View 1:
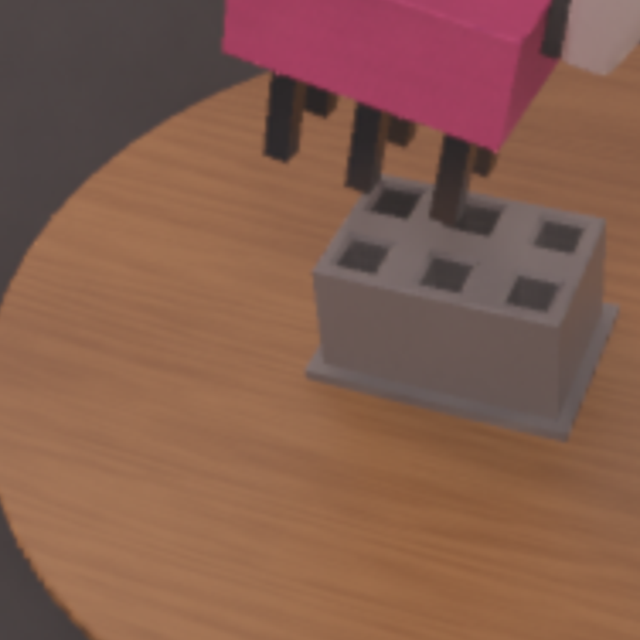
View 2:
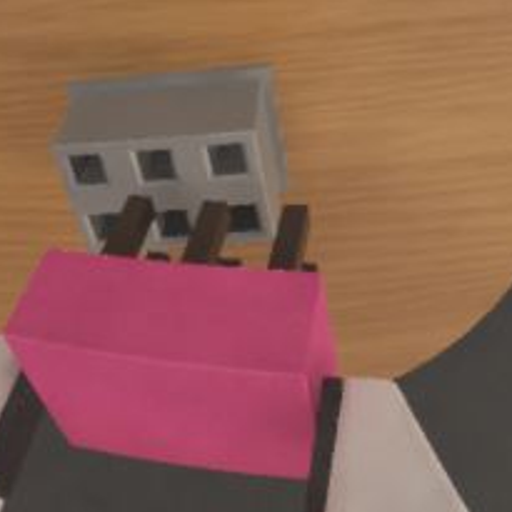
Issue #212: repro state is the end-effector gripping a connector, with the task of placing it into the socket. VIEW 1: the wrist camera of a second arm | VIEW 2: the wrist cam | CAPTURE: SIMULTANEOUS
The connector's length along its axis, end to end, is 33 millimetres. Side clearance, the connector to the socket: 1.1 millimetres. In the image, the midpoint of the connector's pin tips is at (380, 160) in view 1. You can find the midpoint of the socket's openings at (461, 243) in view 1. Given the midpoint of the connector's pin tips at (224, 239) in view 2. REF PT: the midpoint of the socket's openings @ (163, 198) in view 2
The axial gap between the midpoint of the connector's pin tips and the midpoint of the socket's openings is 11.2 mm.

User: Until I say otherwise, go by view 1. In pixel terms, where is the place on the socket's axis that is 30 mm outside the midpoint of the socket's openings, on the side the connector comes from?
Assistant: (454, 58)
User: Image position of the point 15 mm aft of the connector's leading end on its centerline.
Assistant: (395, 67)
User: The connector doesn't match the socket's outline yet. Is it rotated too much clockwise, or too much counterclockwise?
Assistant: It's rotated too much clockwise.
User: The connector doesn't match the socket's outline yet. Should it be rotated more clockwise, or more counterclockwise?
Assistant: It should be rotated more counterclockwise.
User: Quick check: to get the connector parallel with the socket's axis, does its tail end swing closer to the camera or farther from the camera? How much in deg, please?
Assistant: 0 deg
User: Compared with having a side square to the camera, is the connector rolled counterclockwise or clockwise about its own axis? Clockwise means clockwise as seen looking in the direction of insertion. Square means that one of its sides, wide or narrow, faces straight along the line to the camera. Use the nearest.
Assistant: clockwise
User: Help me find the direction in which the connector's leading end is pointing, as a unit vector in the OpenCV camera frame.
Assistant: [-0.16, 0.80, 0.59]
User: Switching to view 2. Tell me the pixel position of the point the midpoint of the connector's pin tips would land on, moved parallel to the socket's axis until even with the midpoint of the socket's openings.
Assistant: (230, 195)
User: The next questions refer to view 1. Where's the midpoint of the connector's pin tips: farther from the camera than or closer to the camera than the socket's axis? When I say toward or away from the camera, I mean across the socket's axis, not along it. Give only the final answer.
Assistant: farther
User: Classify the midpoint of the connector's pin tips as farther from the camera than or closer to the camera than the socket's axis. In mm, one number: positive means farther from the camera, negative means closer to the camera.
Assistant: 4.9
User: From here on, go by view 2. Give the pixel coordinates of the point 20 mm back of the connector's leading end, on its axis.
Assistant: (191, 341)
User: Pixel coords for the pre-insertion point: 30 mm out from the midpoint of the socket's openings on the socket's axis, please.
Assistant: (132, 329)
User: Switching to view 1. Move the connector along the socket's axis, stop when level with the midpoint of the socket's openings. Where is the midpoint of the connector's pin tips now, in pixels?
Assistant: (385, 224)
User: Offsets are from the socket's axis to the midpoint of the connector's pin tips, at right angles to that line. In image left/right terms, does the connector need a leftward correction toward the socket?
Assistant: No
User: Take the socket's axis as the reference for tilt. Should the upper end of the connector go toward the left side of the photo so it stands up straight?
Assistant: Yes
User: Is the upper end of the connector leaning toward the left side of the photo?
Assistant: No
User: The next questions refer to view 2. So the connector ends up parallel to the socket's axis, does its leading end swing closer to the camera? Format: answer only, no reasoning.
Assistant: no
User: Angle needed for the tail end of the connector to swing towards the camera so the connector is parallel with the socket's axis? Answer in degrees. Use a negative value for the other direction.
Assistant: 7
